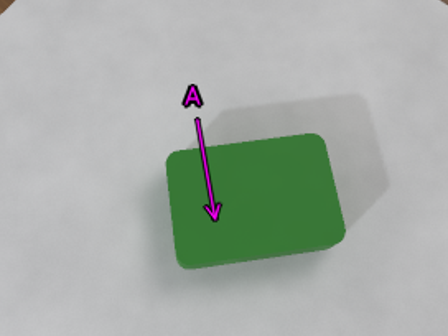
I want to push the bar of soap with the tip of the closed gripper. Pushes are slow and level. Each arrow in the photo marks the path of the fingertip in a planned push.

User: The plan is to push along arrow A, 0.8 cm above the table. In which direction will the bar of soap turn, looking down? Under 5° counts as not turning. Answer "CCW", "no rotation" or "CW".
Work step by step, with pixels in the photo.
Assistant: The push goes from (197, 119) to (215, 218).
In the photo, it goes mostly down.
The center of mass is at (251, 200).
The push's line passes left of the center of mass.
Pushing down, left of the center of mass, turns it counterclockwise.
Answer: CCW
